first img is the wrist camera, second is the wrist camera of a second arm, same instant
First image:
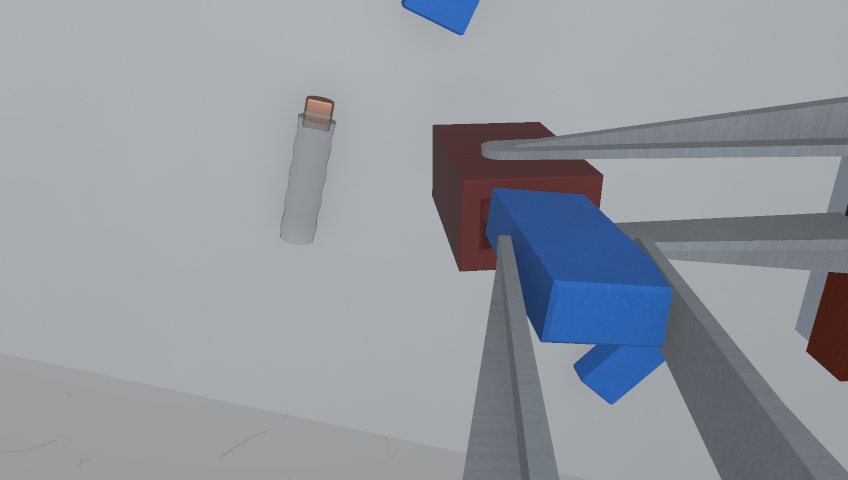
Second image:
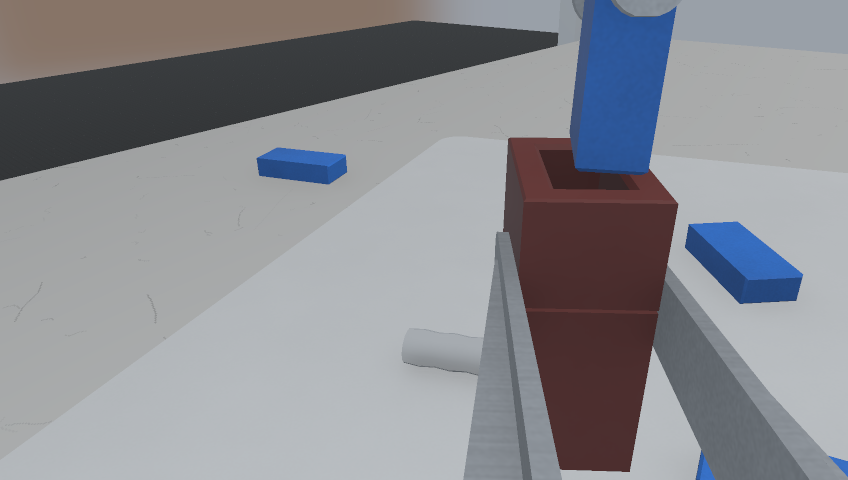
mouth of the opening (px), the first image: [530, 225]
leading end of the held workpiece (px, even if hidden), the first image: [533, 213]
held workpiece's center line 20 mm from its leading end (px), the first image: [560, 248]
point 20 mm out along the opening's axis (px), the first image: [556, 262]
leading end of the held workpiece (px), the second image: [604, 154]
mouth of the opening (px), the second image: [581, 164]
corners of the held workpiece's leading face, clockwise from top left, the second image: [573, 137], [626, 140], [641, 175], [579, 171]
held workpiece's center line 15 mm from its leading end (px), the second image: [617, 63]
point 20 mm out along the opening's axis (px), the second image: [594, 41]
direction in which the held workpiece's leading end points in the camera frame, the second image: [-0.01, 0.91, 0.42]
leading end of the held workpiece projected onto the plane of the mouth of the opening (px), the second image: [603, 164]
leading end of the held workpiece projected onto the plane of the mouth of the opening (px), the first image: [531, 210]
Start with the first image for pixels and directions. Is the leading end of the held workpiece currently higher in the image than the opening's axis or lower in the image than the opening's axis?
higher
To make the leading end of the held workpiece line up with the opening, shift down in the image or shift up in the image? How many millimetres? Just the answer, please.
down, 3.6 mm
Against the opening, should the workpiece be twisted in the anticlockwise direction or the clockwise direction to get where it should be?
anticlockwise
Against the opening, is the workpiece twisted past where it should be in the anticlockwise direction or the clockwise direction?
clockwise
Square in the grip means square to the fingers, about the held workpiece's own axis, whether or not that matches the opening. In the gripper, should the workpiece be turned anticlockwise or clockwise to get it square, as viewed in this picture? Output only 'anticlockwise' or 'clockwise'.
anticlockwise
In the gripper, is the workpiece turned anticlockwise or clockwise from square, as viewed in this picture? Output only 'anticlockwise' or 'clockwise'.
clockwise
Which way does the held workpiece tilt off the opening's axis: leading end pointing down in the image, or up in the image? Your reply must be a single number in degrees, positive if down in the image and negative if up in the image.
1
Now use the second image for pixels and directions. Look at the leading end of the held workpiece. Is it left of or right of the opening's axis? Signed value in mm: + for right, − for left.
3.5
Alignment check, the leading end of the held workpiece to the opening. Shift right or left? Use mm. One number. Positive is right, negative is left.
-3.5
